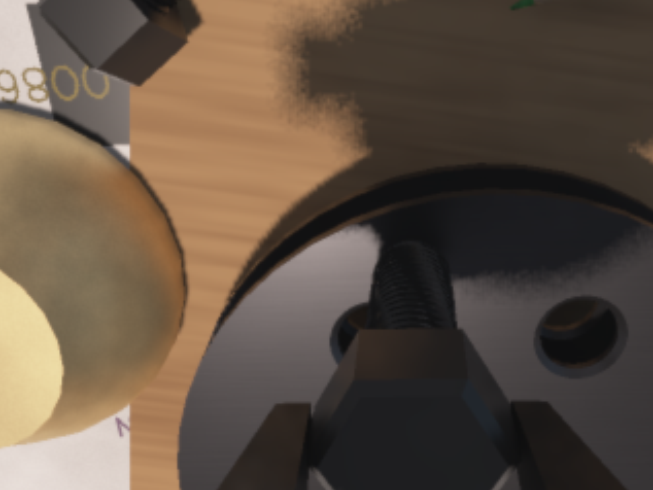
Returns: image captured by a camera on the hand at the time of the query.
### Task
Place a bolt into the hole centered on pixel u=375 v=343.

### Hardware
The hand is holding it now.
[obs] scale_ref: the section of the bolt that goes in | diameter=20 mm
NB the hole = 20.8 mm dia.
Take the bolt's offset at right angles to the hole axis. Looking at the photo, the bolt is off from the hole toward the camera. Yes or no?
Yes
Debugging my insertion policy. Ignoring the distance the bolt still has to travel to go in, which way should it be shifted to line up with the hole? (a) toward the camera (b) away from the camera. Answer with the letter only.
b
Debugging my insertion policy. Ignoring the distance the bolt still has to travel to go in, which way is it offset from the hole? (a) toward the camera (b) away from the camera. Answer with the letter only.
a
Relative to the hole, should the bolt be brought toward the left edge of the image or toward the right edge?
It should be brought toward the left edge.
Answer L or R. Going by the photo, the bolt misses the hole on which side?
R
